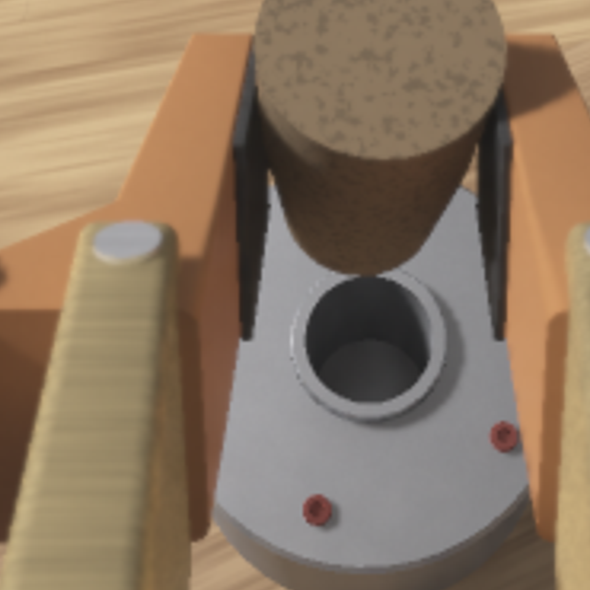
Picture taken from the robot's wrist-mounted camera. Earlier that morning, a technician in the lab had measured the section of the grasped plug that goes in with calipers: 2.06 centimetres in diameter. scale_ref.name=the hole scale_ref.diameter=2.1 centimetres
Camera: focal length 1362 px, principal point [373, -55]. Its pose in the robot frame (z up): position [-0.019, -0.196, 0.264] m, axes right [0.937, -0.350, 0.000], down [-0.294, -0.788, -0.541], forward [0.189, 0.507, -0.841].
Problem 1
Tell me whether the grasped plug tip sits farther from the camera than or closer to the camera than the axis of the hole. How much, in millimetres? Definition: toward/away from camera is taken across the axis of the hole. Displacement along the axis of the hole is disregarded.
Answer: Closer, 9.7 mm

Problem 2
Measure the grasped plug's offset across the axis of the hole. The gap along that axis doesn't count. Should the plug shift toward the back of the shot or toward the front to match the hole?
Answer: Toward the back

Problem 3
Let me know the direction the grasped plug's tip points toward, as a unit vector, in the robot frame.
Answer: [-0.05, 0.02, -1.00]

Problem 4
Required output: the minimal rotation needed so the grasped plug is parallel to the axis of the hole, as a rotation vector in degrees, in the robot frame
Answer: [-1, -3, 0]

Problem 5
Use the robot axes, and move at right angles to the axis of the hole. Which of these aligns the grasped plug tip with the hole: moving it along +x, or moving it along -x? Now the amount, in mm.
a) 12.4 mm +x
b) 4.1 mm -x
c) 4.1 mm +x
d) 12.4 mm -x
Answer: c

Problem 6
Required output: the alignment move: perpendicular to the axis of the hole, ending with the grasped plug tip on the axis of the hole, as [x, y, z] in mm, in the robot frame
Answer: [4.1, 8.8, 0.0]

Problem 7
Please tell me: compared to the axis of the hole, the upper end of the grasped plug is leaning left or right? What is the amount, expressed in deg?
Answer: Right, 3°

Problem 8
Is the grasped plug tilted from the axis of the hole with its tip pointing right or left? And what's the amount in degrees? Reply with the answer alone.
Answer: Left, 3°
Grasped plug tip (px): [360, 201]
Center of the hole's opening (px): [369, 338]
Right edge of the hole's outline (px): [433, 337]
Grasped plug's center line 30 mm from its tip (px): [376, 73]
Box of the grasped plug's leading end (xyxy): [283, 131, 436, 276]
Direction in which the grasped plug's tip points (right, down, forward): [-0.06, 0.54, 0.84]
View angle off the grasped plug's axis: 22°
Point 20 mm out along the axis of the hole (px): [368, 298]
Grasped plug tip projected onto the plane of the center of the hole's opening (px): [364, 399]
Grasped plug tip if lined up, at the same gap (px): [367, 120]
